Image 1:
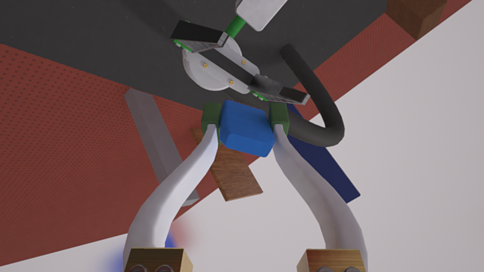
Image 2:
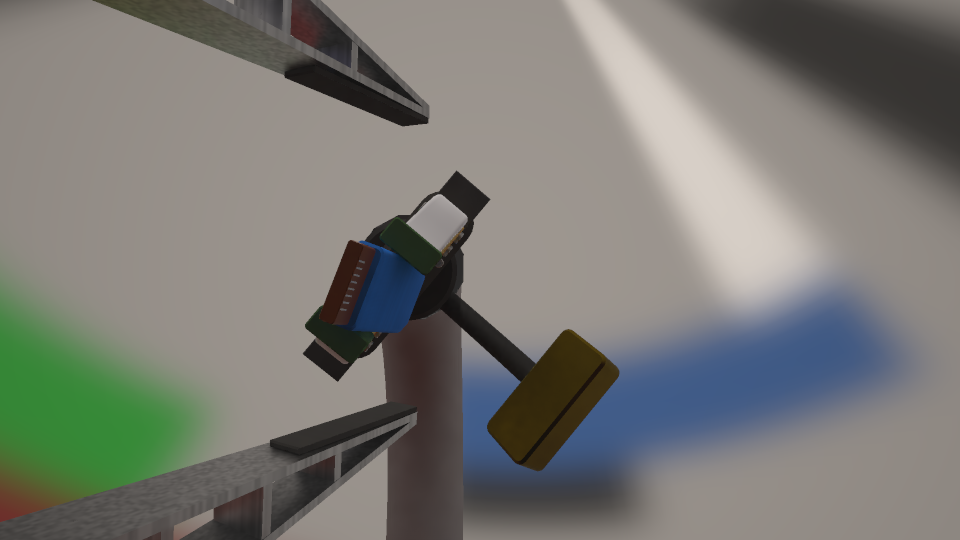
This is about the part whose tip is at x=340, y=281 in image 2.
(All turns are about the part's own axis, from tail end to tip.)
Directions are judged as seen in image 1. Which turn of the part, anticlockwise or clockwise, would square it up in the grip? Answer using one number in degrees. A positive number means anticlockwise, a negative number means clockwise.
19

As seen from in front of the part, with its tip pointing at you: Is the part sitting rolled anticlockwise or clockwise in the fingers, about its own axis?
anticlockwise

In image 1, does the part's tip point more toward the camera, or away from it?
away
